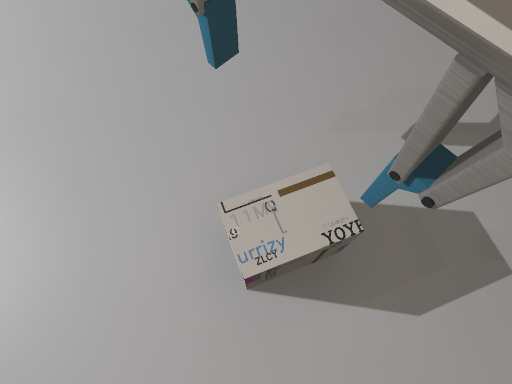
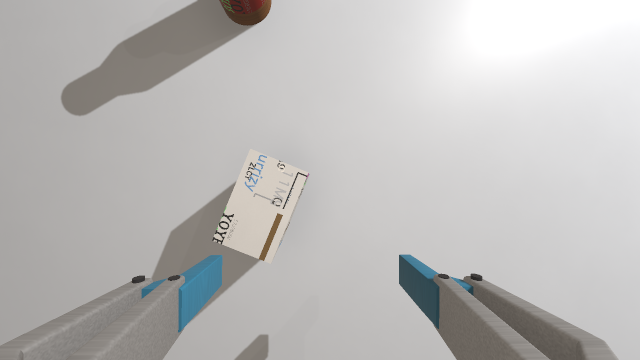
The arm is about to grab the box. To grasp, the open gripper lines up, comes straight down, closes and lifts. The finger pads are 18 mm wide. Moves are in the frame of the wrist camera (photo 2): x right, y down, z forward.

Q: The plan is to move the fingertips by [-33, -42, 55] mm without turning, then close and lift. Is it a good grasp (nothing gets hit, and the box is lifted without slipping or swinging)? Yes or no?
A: Yes

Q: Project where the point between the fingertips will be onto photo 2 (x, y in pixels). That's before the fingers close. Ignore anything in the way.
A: [275, 196]

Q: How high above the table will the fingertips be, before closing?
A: 19 mm

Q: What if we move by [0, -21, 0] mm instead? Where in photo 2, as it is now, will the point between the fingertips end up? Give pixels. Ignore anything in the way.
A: [311, 236]

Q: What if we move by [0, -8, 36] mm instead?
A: [313, 241]

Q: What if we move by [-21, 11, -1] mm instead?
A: [277, 288]

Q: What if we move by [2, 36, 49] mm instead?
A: [316, 289]

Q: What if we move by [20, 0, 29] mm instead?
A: [340, 254]

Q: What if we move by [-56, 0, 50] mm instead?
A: [247, 246]
